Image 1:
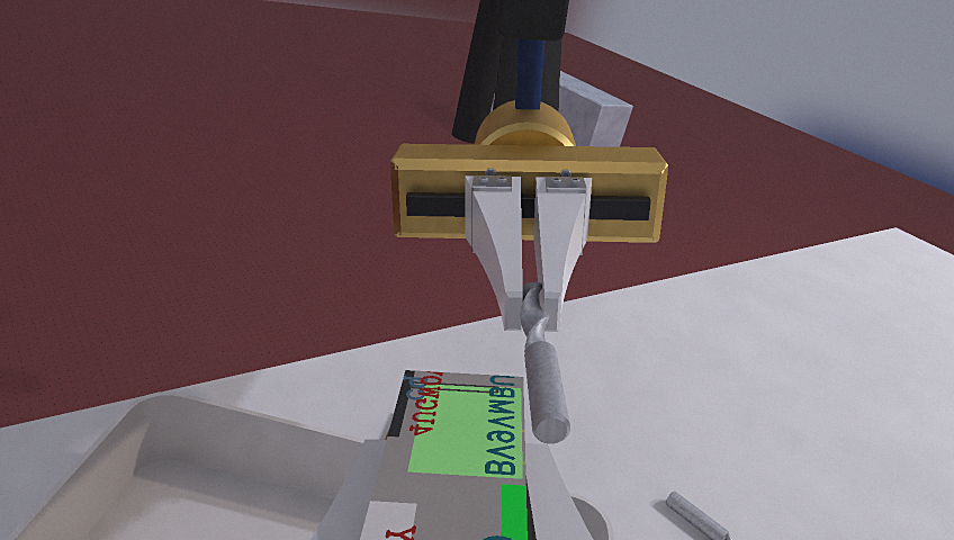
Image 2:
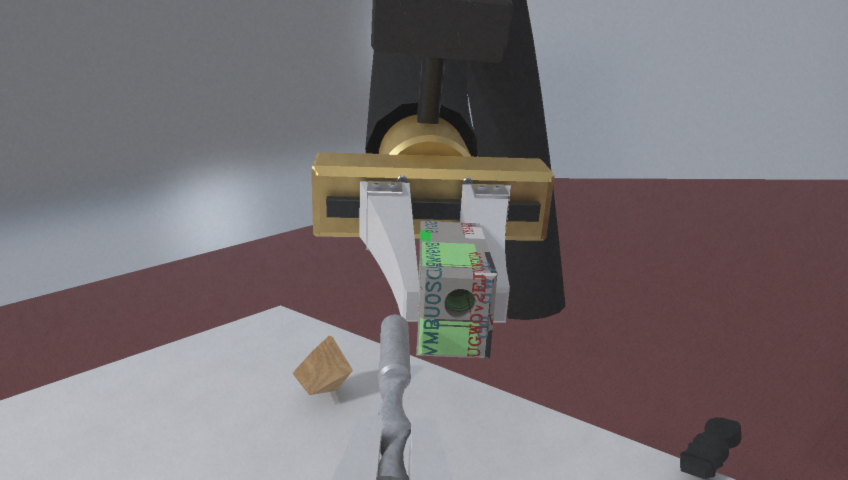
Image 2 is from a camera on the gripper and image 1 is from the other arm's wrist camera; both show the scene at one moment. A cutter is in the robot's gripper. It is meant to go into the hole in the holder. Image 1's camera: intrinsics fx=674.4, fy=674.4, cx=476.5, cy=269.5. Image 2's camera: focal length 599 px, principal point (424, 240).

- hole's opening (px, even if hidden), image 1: (459, 409)
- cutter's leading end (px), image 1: (551, 430)
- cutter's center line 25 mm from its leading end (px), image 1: (543, 373)
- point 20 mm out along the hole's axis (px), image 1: (464, 363)
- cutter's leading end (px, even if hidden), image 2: (394, 325)
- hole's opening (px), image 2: (460, 303)
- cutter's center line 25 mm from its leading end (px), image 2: (394, 362)
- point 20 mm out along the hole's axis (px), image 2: (464, 329)
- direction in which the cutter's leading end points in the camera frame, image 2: [-0.05, -0.29, 0.95]
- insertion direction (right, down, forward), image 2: [-0.01, -0.29, 0.96]
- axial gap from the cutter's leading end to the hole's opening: 4.0 mm
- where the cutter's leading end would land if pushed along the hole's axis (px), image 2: (395, 321)
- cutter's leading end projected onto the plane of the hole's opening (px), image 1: (552, 441)
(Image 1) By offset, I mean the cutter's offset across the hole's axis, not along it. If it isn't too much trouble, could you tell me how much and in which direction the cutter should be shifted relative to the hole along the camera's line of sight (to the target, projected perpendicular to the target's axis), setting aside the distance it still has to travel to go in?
8.2 mm toward the camera
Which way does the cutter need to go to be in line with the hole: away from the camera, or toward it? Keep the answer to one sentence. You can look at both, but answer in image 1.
It needs to go toward the camera.
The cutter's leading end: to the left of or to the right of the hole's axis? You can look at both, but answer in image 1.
right
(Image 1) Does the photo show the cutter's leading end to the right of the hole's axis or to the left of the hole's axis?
right
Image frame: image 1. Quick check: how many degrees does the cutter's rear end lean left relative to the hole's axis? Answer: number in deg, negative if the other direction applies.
+2
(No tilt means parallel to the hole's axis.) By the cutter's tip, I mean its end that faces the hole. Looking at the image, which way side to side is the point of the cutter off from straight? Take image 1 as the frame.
Right
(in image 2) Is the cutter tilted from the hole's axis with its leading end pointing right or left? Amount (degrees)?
2° left
